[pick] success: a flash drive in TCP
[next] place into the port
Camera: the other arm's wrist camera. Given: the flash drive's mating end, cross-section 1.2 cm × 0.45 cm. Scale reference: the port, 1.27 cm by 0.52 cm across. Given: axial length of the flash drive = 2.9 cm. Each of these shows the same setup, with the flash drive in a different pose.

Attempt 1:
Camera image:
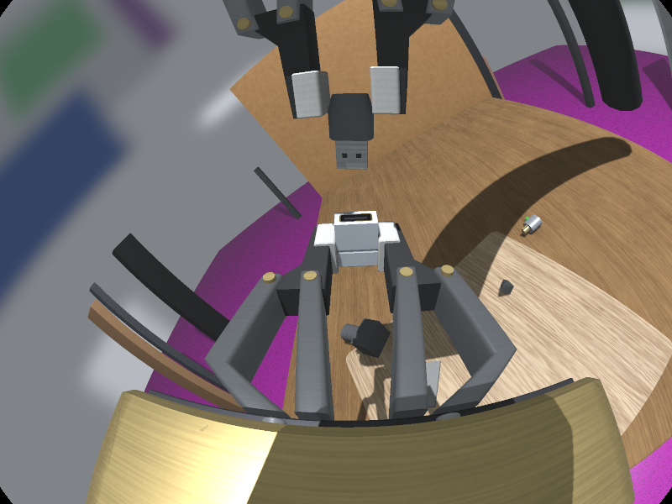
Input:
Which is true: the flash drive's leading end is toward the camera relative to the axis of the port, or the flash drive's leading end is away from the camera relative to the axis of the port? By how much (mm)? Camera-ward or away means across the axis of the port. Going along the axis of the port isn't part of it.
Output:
5 mm away
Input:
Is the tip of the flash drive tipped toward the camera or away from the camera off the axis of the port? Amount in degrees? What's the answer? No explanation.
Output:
2.0° away
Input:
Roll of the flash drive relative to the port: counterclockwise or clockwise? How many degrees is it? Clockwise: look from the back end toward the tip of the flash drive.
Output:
7.3° clockwise
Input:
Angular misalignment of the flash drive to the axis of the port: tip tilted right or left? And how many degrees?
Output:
1.8° left
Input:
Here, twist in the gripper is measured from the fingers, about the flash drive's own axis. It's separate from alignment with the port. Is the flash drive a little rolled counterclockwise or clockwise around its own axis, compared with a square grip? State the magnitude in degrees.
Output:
0.0°
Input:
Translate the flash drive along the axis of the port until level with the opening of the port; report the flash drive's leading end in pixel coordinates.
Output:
[355, 212]

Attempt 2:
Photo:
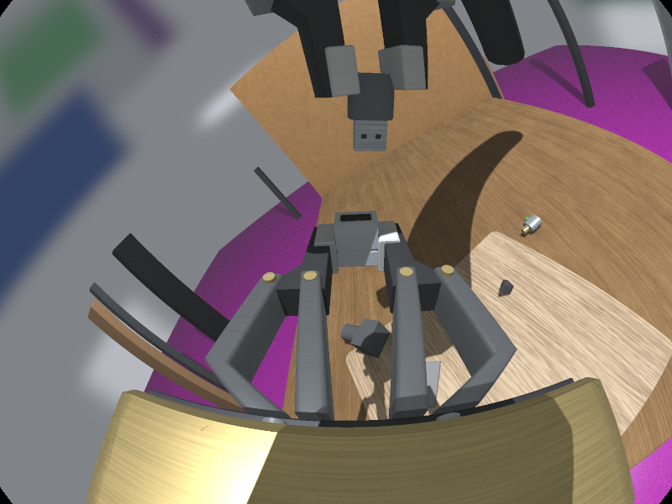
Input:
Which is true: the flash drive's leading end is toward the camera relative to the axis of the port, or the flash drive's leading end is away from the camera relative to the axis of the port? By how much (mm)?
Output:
4 mm away
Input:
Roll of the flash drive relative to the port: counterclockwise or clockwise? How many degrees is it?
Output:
6.0° counterclockwise
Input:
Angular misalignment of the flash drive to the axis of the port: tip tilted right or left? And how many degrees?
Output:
3.9° left
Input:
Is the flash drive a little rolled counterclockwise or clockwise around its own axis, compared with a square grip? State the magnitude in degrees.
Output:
14.9° clockwise
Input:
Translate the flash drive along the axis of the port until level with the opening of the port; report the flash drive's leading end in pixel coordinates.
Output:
[371, 213]

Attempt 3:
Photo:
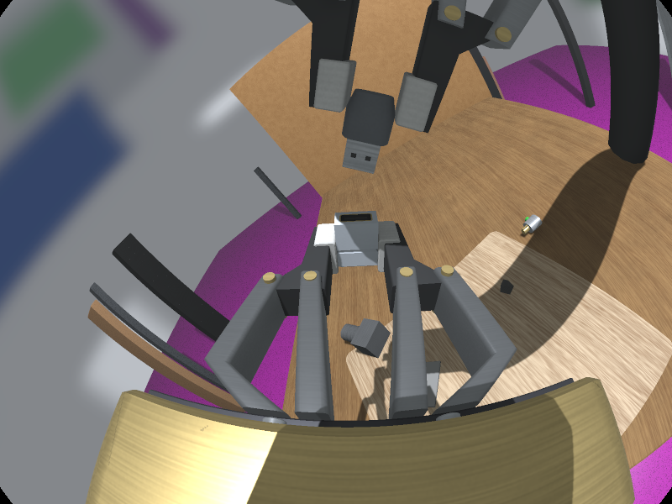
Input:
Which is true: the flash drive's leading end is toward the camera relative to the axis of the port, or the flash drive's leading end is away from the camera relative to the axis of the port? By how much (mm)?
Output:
0 mm
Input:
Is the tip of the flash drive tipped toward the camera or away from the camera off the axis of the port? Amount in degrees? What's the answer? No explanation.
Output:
7.9° away
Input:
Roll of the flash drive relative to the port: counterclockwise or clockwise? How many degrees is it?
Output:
8.5° clockwise
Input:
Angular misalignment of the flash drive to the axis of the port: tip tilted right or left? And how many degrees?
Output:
13.2° left
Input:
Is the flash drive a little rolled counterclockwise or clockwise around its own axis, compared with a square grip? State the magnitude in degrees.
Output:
0.0°
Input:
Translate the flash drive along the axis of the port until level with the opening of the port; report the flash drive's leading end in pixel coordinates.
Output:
[360, 217]

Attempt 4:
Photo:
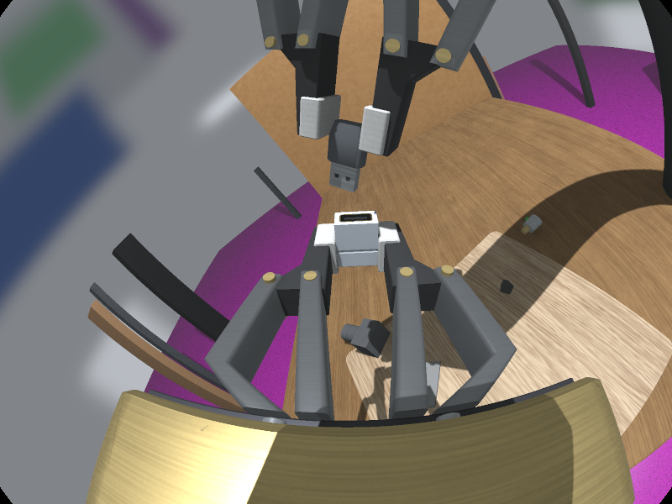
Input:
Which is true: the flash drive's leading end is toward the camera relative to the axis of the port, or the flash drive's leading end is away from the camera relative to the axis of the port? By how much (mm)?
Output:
12 mm away
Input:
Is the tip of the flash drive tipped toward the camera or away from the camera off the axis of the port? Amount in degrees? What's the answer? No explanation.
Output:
5.1° away
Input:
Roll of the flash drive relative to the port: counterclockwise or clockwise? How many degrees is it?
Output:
25.3° clockwise
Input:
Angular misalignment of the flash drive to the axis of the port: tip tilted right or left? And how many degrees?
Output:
9.7° left
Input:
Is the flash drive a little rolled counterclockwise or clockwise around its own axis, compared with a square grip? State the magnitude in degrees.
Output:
0.0°
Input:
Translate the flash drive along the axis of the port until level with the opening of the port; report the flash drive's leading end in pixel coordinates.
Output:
[344, 204]

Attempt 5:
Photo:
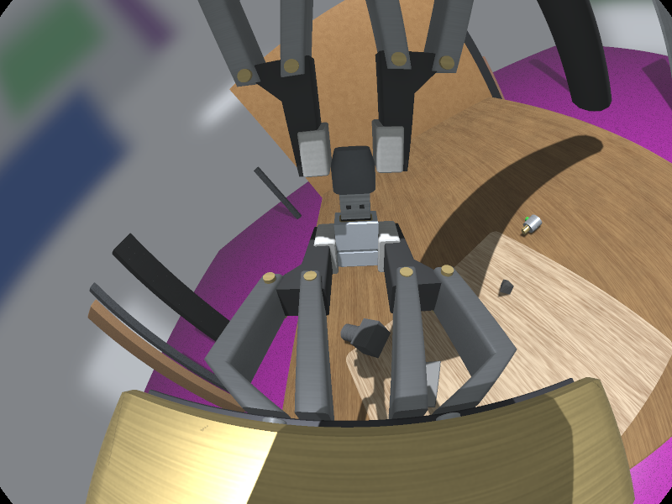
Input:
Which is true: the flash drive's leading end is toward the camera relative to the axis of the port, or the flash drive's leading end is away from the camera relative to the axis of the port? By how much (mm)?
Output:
0 mm
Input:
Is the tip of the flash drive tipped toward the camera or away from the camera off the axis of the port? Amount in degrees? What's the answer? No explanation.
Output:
0.0°
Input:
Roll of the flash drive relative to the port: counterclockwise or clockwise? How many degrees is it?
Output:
0.0°
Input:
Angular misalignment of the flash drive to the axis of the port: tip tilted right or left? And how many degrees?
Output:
0.0°
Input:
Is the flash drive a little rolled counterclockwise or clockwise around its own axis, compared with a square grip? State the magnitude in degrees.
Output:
0.0°
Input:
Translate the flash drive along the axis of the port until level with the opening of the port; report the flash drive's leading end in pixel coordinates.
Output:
[355, 217]

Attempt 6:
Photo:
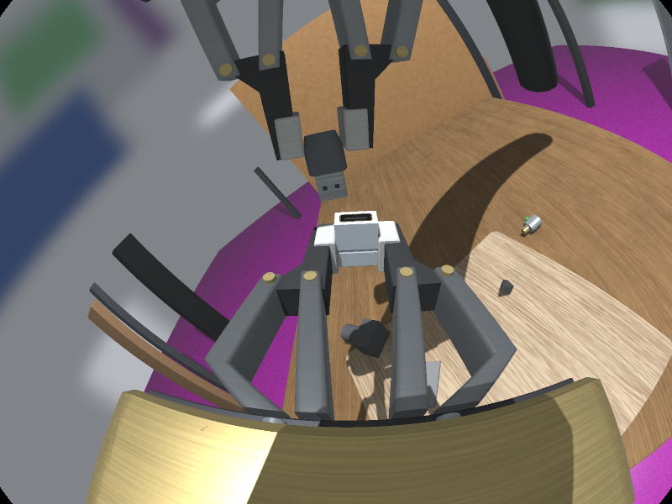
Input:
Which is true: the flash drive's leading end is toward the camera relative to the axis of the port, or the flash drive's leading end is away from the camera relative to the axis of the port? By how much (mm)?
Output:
10 mm away
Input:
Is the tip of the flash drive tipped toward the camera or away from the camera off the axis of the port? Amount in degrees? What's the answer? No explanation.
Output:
6.4° toward
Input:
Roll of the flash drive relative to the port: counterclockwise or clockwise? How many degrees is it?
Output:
0.0°
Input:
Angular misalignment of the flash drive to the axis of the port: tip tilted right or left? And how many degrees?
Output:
6.7° right
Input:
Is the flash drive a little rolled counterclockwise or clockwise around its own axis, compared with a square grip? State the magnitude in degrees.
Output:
10.8° clockwise
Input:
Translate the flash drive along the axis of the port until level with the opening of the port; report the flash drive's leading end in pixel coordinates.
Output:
[335, 207]

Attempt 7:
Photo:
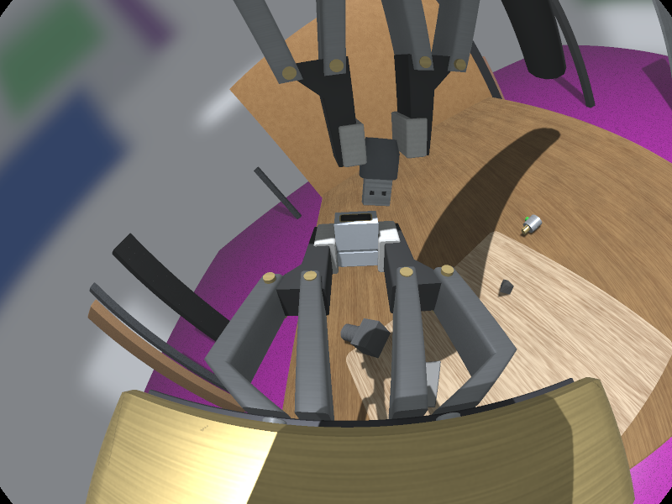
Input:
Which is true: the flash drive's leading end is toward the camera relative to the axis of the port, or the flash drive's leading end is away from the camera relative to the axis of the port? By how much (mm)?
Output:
9 mm away
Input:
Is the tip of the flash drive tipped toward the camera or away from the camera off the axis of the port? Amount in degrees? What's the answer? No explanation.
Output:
11.3° toward
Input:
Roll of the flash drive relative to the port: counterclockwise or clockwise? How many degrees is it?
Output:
6.4° counterclockwise
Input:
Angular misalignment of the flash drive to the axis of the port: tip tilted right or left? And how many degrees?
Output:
6.2° left
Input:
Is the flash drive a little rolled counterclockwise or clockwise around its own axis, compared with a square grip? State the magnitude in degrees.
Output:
3.3° clockwise
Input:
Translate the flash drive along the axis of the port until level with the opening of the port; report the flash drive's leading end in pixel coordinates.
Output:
[375, 206]

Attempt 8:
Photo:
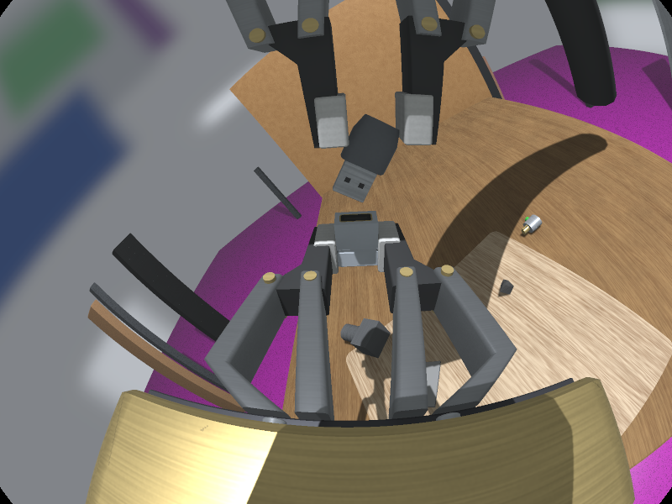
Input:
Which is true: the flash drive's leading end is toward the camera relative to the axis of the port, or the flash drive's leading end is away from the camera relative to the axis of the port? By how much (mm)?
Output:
7 mm toward
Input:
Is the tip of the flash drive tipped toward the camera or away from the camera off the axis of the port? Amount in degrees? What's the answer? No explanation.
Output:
7.3° toward
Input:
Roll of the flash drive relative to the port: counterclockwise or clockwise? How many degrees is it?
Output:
0.1° counterclockwise
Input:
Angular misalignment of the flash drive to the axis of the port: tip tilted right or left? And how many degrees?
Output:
27.7° left
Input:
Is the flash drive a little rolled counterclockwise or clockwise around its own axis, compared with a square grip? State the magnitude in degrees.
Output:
1.9° counterclockwise
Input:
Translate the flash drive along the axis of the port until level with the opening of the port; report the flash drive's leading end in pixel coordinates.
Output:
[349, 227]
